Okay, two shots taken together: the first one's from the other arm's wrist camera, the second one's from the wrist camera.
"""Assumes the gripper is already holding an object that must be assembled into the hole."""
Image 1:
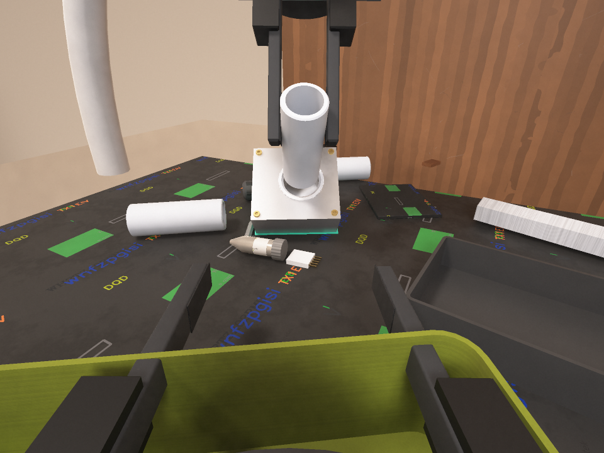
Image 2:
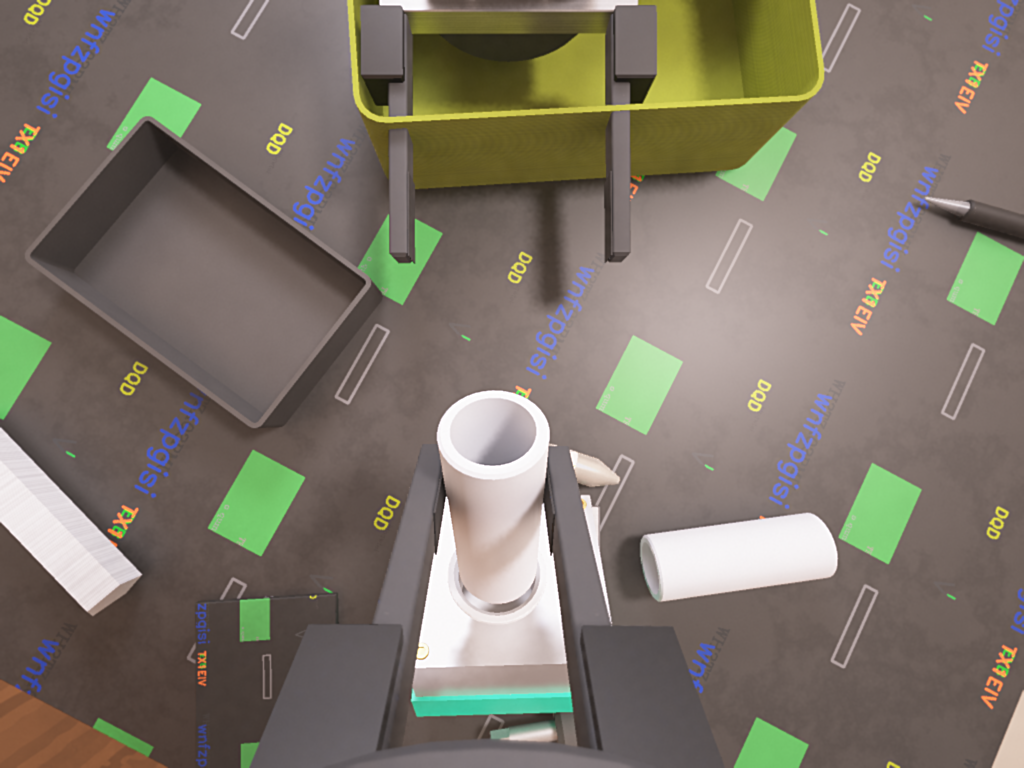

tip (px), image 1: (301, 173)
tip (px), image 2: (497, 563)

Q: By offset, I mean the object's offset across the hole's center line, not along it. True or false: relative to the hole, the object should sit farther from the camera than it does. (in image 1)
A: False

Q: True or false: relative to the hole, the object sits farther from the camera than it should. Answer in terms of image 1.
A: True

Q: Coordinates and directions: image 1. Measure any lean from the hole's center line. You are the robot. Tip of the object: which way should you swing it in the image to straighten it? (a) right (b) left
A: a
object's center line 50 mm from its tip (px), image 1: (302, 139)
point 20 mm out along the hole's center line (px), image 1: (301, 168)
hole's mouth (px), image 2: (497, 571)

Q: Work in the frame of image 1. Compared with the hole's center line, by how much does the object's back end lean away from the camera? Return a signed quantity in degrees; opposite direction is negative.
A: 2.3

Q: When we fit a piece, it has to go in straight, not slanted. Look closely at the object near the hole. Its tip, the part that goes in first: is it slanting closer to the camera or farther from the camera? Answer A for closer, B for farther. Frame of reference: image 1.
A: A
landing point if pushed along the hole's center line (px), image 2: (497, 574)
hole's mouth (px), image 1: (301, 179)
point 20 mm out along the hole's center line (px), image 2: (497, 549)
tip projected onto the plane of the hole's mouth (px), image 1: (301, 178)

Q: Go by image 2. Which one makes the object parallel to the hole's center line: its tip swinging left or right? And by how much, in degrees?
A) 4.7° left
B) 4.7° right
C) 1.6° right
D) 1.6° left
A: D

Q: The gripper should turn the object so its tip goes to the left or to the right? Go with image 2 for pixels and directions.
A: So the tip goes to the left.
